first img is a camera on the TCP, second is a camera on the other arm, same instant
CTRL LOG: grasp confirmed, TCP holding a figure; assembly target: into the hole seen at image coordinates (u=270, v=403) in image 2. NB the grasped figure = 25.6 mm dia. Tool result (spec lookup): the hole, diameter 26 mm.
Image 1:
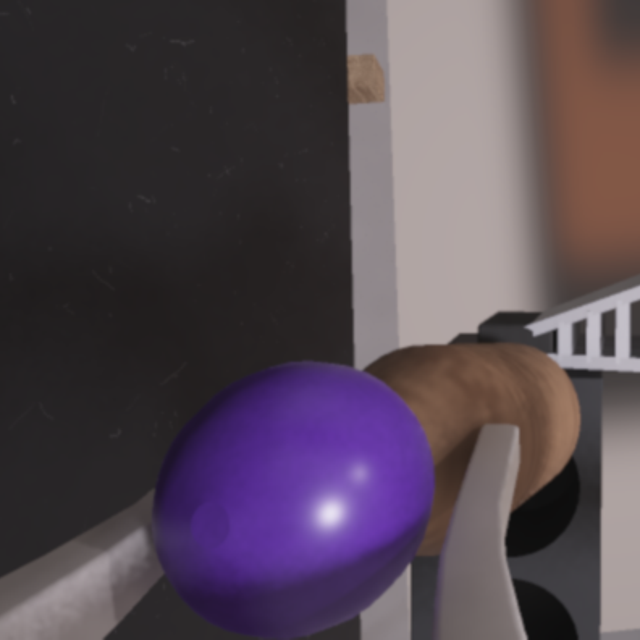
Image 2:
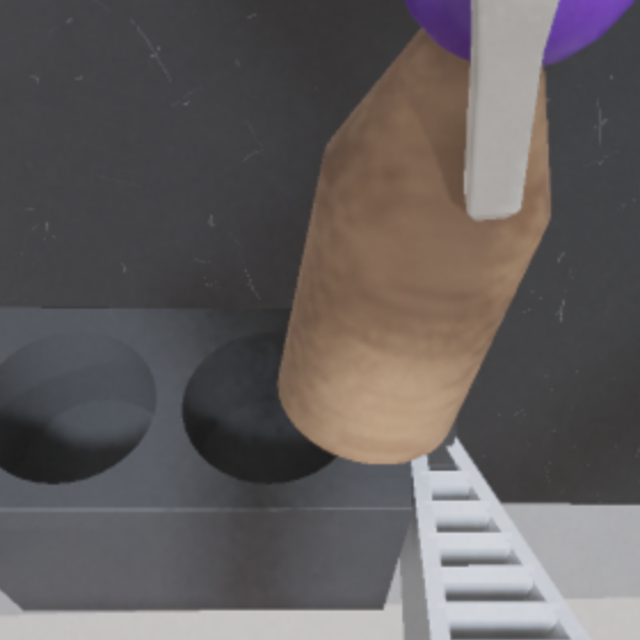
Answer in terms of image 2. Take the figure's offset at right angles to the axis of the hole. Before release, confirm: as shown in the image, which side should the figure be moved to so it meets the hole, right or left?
Left
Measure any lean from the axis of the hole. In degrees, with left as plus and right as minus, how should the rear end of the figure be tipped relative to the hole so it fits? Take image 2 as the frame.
+9°
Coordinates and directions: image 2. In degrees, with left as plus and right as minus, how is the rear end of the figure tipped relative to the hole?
-9°
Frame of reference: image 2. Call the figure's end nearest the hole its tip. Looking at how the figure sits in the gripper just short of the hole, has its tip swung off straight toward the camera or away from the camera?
Its tip has swung 11° toward the camera.
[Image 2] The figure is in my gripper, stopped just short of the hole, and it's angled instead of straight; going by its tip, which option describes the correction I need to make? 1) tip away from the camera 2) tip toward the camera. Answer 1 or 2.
1
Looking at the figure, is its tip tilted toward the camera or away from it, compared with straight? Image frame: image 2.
toward
